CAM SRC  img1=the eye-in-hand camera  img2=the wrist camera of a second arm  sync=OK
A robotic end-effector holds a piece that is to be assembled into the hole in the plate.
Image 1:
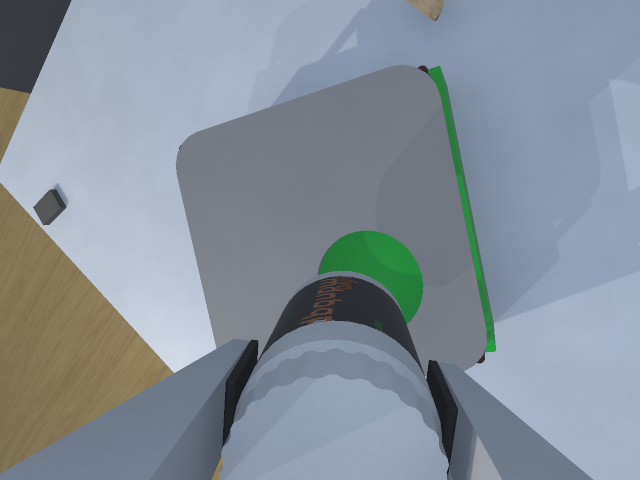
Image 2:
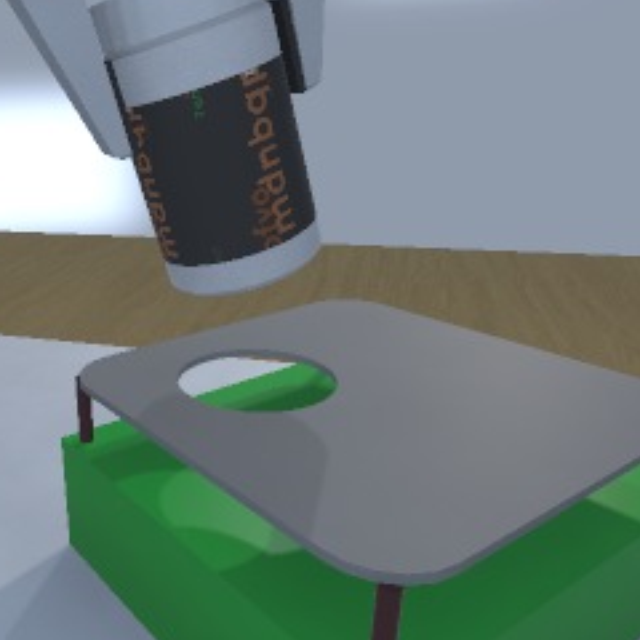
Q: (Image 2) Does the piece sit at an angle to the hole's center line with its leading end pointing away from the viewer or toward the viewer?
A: away
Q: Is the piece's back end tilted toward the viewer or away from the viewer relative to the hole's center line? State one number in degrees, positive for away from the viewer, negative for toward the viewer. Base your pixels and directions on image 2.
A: -7
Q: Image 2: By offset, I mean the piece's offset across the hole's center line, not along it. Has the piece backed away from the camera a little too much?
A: Yes
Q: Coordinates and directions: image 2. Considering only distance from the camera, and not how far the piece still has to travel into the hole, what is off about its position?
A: It is too far from the camera
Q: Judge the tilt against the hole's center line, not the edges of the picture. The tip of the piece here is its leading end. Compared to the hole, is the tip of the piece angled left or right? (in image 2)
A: Right.
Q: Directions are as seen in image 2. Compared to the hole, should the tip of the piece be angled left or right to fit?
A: Left.
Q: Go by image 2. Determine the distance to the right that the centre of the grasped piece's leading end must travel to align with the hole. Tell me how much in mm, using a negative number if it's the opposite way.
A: 4.0
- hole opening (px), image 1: [367, 284]
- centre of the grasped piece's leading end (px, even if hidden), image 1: [342, 329]
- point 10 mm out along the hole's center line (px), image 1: [362, 289]
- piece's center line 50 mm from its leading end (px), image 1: [338, 395]
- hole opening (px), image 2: [255, 377]
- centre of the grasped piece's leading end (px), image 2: [245, 264]
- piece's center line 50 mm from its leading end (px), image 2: [202, 104]
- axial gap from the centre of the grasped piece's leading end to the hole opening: 34.3 mm
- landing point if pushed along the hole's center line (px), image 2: [243, 365]
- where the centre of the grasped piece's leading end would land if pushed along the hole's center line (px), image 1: [365, 306]
